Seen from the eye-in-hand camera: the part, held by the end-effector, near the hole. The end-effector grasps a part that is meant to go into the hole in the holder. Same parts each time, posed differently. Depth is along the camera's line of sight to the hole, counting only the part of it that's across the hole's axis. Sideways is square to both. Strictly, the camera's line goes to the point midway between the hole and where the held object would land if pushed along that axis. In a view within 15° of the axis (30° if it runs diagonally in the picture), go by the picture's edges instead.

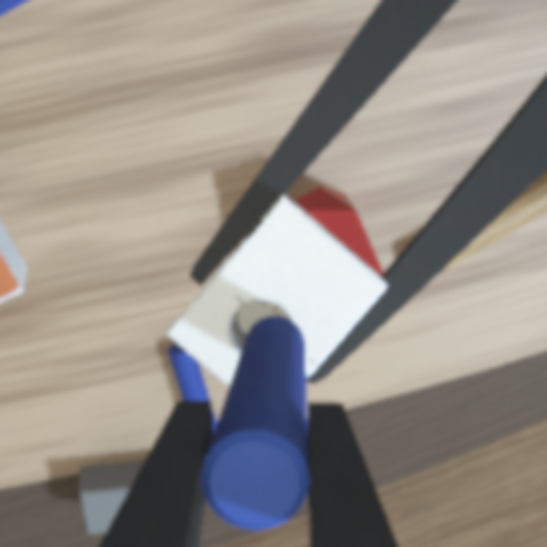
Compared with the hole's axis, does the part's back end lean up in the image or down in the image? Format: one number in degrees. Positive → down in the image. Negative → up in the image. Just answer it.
+1
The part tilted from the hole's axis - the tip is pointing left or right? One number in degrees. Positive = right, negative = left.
0
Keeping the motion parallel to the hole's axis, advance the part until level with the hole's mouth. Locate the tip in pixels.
(275, 340)

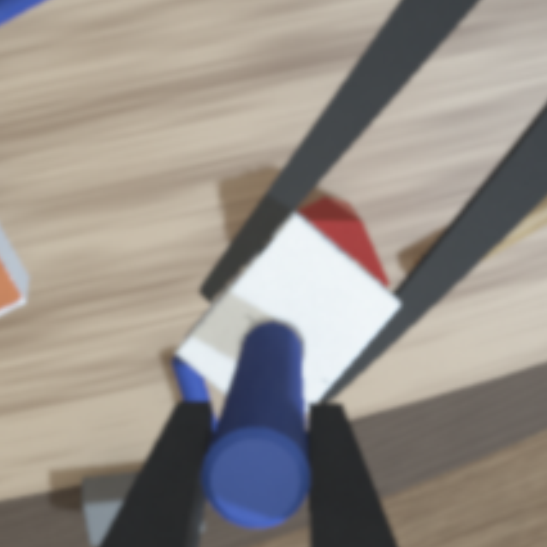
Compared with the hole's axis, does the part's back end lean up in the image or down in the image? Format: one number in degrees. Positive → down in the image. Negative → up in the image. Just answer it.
0
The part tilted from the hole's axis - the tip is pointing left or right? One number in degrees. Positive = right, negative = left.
0
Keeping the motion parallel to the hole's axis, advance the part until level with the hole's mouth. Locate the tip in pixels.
(271, 349)

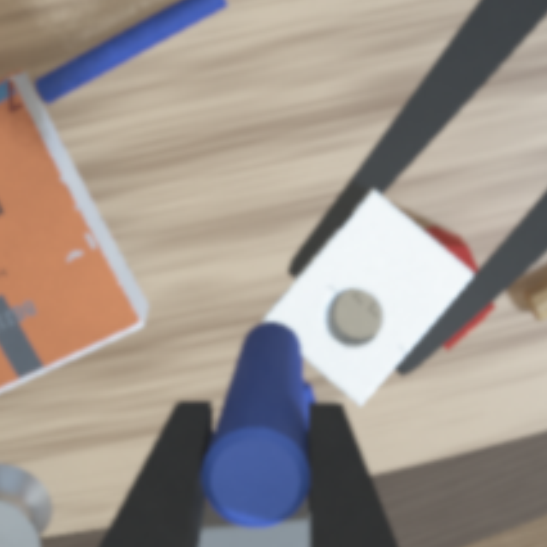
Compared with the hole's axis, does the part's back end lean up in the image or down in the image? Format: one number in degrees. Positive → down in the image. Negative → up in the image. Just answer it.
+5
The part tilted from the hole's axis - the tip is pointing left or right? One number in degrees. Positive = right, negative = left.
-8
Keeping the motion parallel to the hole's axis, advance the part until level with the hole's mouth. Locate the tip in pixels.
(283, 344)

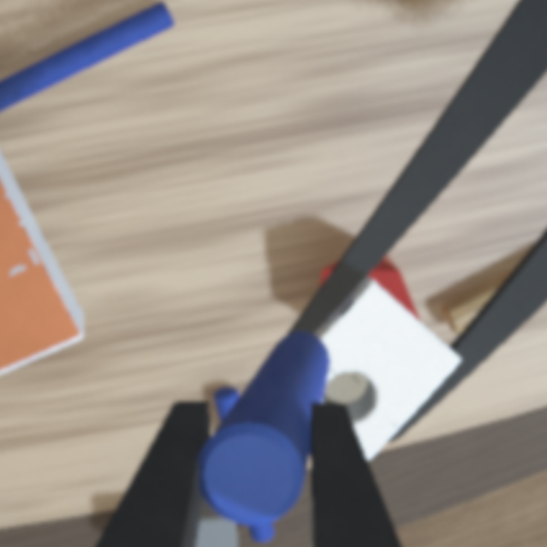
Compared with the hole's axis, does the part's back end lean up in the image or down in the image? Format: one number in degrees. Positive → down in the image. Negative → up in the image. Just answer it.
0
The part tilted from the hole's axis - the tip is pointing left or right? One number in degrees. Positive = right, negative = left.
+4
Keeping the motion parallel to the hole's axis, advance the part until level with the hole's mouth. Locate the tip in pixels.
(299, 340)

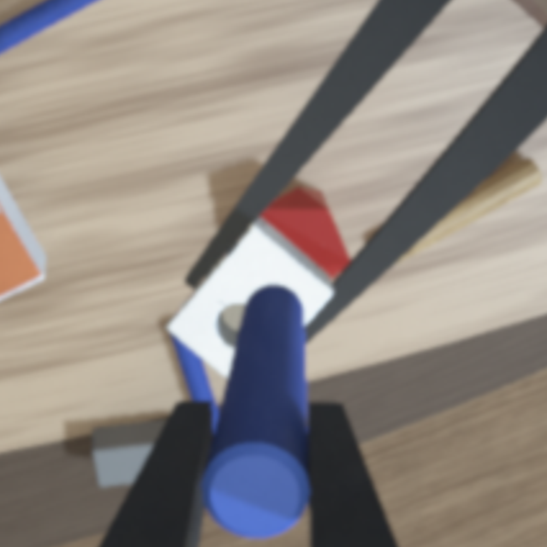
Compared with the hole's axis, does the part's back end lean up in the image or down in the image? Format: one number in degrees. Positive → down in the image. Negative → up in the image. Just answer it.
+4
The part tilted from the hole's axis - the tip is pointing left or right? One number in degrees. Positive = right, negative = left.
0
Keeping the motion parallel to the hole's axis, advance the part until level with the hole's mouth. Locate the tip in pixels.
(279, 268)

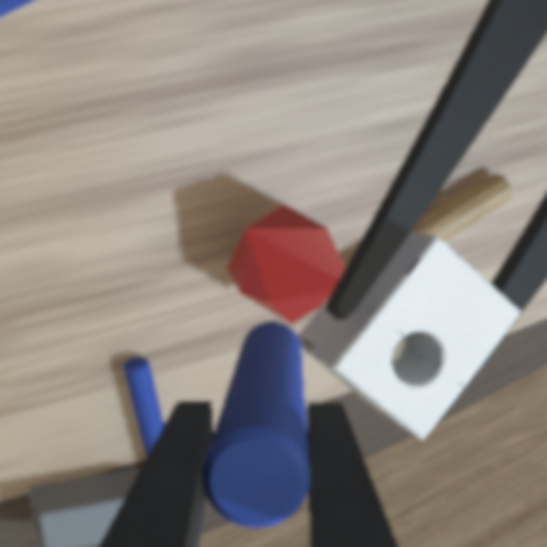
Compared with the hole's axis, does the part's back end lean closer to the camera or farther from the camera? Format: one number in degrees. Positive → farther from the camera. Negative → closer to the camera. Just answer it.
-13
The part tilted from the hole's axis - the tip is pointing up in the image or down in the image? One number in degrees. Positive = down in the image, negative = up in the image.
-7
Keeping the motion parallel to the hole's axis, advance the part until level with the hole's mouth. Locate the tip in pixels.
(259, 340)

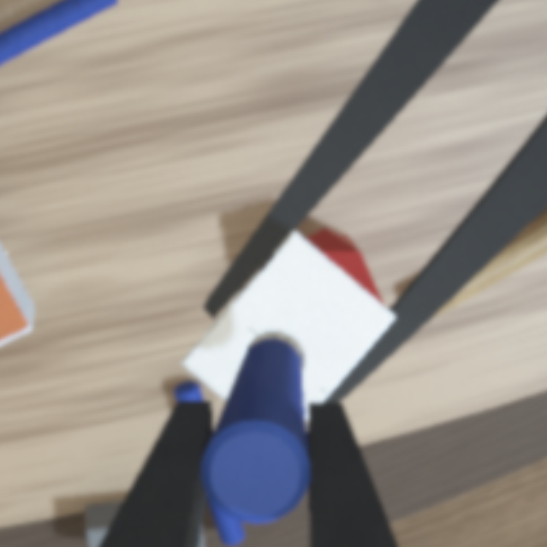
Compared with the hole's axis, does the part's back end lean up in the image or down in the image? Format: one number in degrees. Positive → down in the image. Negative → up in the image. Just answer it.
0
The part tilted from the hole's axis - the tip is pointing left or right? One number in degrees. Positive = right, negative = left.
0
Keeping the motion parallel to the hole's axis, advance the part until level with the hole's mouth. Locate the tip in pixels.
(272, 359)

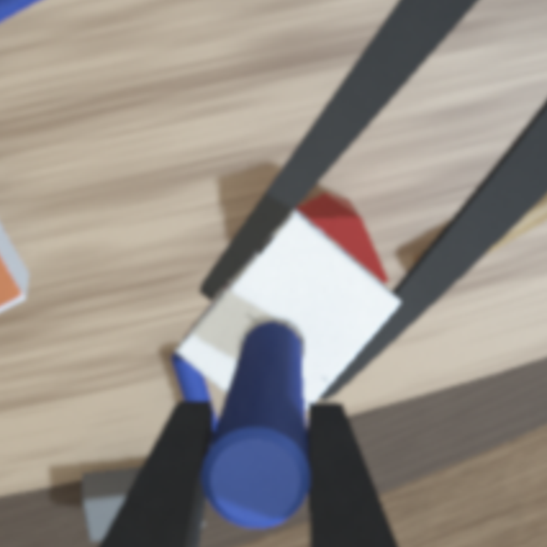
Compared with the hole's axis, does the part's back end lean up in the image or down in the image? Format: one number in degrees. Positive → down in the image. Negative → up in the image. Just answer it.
0
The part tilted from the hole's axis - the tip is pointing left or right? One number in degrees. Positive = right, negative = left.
0
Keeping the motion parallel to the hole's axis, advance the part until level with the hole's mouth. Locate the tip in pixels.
(271, 348)
